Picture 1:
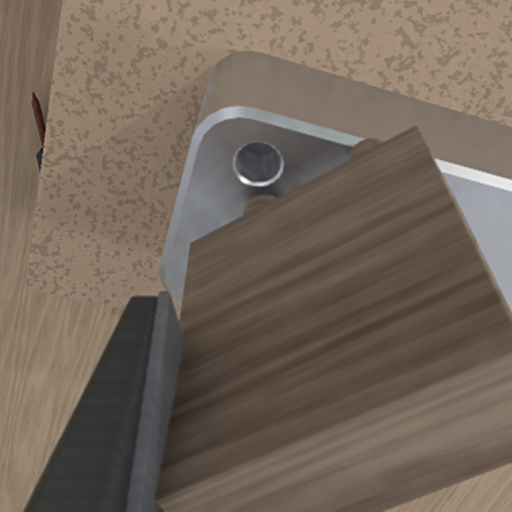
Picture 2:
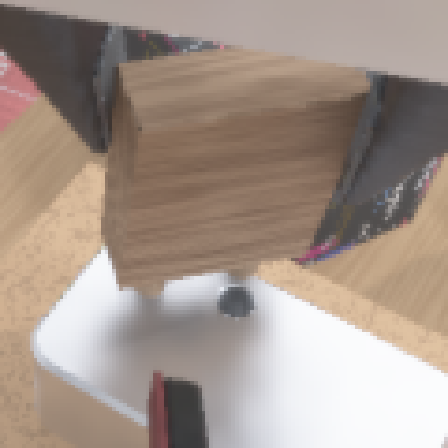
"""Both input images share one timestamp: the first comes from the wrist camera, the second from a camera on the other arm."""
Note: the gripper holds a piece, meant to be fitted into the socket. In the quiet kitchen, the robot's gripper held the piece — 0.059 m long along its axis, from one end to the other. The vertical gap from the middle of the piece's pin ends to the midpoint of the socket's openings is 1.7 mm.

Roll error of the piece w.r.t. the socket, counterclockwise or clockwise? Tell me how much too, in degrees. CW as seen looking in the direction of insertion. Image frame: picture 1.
Counterclockwise, 48°

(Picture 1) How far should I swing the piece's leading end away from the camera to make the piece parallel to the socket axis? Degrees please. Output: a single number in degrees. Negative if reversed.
1

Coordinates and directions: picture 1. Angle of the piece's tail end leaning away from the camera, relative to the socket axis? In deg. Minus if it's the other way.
1

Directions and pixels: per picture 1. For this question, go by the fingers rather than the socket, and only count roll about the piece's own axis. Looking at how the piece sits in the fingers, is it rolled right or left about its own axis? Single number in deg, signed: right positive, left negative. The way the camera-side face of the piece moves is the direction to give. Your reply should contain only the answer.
-30

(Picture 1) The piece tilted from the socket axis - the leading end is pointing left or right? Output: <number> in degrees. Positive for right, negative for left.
-2

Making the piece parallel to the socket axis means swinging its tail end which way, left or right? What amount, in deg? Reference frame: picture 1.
Left, 2°

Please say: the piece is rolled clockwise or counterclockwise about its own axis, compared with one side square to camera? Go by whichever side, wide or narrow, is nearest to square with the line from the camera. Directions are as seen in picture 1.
Counterclockwise
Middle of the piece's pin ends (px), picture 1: (316, 184)
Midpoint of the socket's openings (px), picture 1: (315, 179)
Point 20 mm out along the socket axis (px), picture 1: (321, 242)
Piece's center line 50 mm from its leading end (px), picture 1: (350, 406)
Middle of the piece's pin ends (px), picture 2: (194, 275)
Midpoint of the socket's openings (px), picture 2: (193, 279)
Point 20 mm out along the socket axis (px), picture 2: (204, 222)
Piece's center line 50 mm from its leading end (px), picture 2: (235, 115)
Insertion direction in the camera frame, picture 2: [0.00, 0.48, 0.88]
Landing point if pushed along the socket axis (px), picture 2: (194, 279)
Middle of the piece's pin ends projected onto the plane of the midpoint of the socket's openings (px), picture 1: (315, 179)

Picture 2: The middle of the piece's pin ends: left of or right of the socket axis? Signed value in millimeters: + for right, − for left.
0
